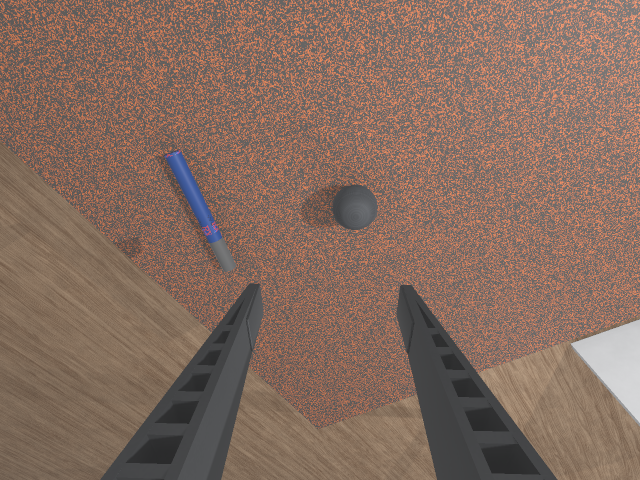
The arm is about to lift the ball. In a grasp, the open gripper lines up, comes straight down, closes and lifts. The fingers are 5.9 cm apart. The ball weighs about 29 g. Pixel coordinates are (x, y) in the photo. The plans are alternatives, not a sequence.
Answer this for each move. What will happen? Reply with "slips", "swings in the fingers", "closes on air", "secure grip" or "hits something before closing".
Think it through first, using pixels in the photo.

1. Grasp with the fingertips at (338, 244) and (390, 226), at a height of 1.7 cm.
Way in: clear.
Between the pads: nothing. They close 0.6 cm to the side of it.
Answer: closes on air

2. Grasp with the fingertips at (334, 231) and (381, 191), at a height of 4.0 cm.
Way in: clear.
The fingers overlap it by 0.5 cm from their tips.
They meet a corner or a slope.
That's too steep for friction to hold.
Answer: slips

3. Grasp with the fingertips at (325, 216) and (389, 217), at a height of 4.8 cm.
Way in: clear.
Between the pads: nothing. They close 0.3 cm short of it.
Answer: closes on air
